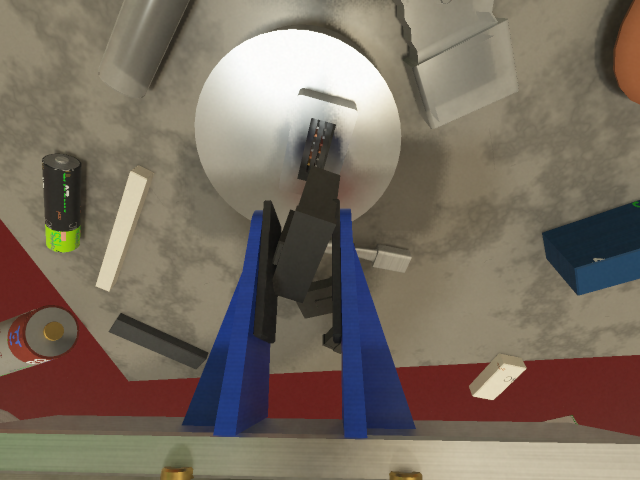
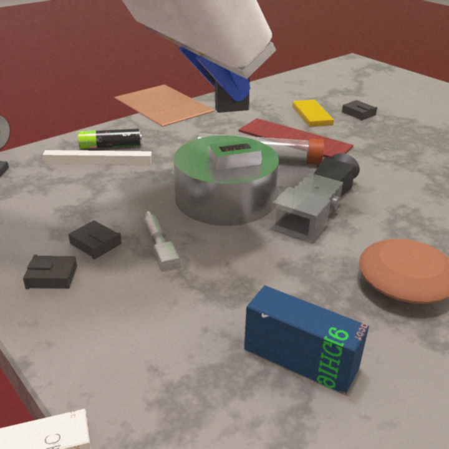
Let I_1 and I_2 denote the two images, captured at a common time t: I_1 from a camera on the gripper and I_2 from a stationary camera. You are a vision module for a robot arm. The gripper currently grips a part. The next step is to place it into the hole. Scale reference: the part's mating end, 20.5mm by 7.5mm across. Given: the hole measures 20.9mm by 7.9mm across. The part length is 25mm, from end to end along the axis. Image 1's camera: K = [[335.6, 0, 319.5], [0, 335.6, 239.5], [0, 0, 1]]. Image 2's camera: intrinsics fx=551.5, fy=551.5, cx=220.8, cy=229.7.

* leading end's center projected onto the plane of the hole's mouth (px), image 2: [230, 149]
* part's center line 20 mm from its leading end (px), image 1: [302, 247]
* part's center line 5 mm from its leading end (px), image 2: [232, 102]
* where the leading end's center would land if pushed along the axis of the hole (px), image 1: [317, 163]
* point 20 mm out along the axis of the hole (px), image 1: [312, 179]
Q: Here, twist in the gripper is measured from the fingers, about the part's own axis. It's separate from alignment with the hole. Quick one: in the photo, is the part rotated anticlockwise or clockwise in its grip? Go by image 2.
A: It's rotated clockwise in its grip.
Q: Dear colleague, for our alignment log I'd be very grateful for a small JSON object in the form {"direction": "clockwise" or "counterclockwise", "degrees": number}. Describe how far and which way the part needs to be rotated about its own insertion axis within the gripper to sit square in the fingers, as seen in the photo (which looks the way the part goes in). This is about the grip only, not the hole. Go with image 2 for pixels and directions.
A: {"direction": "counterclockwise", "degrees": 20}
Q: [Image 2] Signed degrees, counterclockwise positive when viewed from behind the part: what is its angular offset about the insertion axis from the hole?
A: -4
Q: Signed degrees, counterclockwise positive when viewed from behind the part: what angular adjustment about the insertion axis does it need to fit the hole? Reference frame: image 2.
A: +4
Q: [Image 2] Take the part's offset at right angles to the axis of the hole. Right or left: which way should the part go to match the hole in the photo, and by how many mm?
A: Right, 2.8 mm
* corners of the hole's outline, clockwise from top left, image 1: [311, 117], [336, 124], [319, 184], [297, 178]
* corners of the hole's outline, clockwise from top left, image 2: [218, 146], [247, 143], [251, 148], [222, 151]
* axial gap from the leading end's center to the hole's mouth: 27.5 mm
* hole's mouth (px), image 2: [235, 147]
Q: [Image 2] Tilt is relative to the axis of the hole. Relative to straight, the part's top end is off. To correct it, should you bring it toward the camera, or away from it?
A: toward
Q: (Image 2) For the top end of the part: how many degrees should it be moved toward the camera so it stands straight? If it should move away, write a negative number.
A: +4°
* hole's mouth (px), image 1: [315, 152]
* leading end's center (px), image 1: [313, 204]
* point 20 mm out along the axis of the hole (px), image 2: [236, 119]
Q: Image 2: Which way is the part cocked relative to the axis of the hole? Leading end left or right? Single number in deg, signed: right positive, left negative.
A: 1
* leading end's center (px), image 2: [232, 109]
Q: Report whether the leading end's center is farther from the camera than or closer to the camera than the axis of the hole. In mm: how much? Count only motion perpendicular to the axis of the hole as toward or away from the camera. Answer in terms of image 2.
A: closer, 2.6 mm
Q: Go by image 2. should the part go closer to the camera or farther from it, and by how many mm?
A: farther from the camera, 2.6 mm
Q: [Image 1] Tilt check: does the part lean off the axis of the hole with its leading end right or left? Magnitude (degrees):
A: right, 4°
